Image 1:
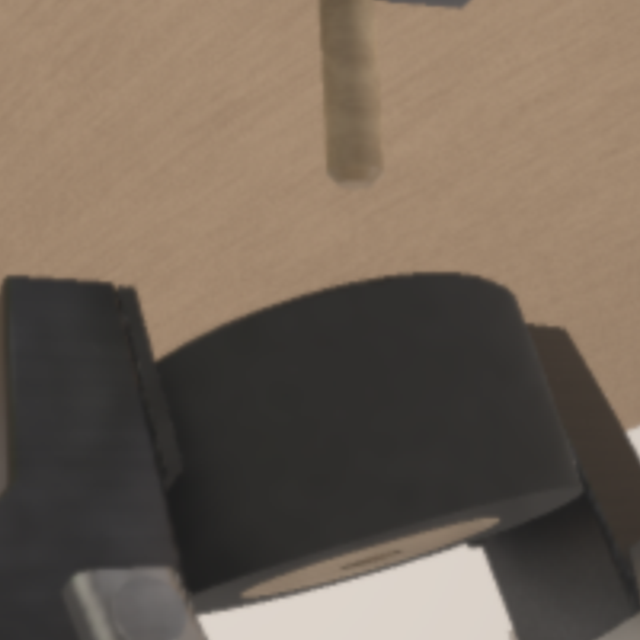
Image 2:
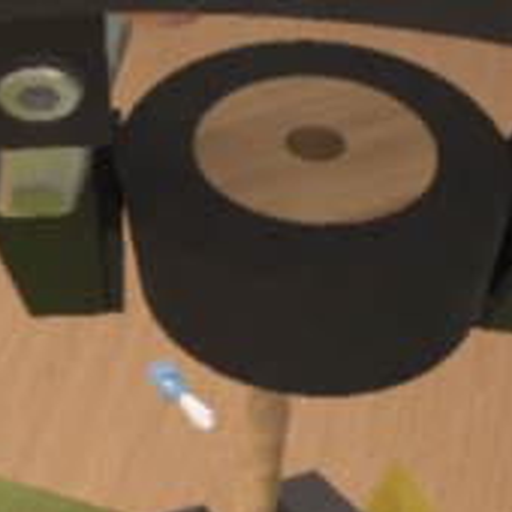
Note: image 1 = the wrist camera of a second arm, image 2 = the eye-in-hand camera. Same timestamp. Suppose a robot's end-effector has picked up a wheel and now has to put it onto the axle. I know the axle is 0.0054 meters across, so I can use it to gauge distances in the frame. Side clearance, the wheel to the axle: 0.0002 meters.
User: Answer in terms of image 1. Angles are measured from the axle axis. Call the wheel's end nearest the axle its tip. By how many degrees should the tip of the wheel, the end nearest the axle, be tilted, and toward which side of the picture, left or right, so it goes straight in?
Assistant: 17° to the right
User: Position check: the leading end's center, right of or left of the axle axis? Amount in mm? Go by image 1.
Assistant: 4.2 mm left
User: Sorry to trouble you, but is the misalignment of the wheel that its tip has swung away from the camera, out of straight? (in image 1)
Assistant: Yes
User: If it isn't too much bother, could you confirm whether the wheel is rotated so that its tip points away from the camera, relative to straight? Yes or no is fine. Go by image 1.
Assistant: Yes
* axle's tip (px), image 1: [355, 184]
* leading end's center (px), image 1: [313, 367]
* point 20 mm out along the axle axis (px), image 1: [360, 402]
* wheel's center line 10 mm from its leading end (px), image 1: [345, 472]
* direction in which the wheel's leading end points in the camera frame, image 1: [-0.24, -0.94, 0.25]
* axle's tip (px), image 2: [269, 393]
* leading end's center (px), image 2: [311, 263]
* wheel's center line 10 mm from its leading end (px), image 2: [314, 200]
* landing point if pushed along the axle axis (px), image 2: [295, 382]
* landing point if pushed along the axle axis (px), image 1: [310, 185]
